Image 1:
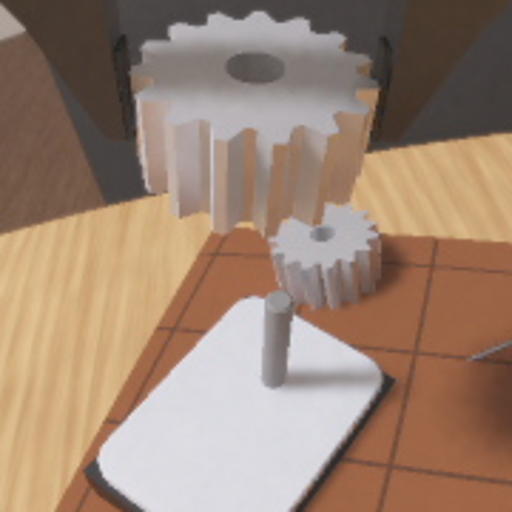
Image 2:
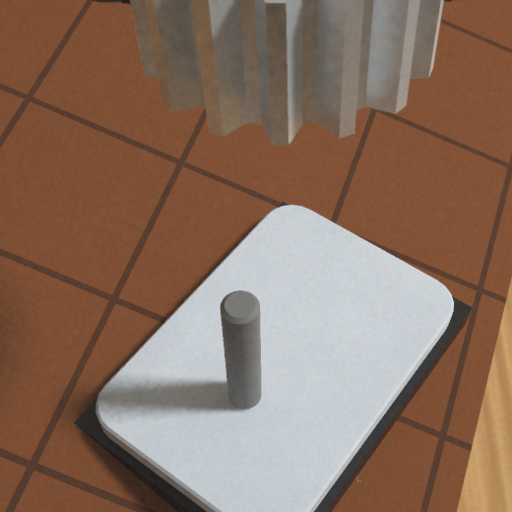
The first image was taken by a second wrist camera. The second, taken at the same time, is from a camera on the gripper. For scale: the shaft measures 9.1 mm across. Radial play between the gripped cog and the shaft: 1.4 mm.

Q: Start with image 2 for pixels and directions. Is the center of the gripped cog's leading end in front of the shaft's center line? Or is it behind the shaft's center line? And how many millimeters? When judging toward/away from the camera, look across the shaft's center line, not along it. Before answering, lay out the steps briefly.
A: Image 2: leading end at [287, 43], shaft at [239, 304]
Image 1: leading end at [250, 157], shaft at [279, 299]
Let g be the gap along the axis, d the offset away from image 2's camera, and s the offset to the right in image 2
s ≈ 9.8 mm
In image 2 it looks 42.9 mm out along the axis: 0.55 g + 0.84 d - 0.04 s = 42.9
In image 1 it looks 31.0 mm out along the axis: 0.64 g - 0.77 d - 0.09 s = 31.0
Solving: g = 62.5 mm, d = 10.6 mm
Answer: Behind, 10.6 mm

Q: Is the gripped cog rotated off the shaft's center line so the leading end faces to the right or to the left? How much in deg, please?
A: Right, 2°

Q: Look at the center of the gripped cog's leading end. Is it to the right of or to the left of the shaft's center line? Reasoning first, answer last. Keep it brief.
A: Leading end at [287, 43], shaft at [239, 304]
Gap along the axis ≈ 62.9 mm
Pushed straight on, it lands at [282, 265]
Its miss has a component of 42.9 px to the right
Scale that way ≈ 4.38 px/mm
Offset = 42.9 / 4.38 = 9.8 mm
Answer: Right

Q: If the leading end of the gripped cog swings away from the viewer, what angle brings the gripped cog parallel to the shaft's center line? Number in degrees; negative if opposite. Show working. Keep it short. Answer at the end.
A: If it were straight, the gripped cog would be seen about 51° from end-on
It's seen about 54° from end-on
Its back end leans 54 - 51 = 3° away from the viewer, so its leading end points toward the viewer
Answer: +3
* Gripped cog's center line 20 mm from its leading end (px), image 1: [254, 82]
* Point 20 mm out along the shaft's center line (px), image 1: [282, 254]
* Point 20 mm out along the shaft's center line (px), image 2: [236, 251]
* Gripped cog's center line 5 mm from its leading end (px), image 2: [287, 17]
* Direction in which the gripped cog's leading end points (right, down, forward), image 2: [0.05, 0.58, 0.81]
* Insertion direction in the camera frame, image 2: [0.02, 0.55, 0.84]
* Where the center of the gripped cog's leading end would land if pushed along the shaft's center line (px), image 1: [248, 328]
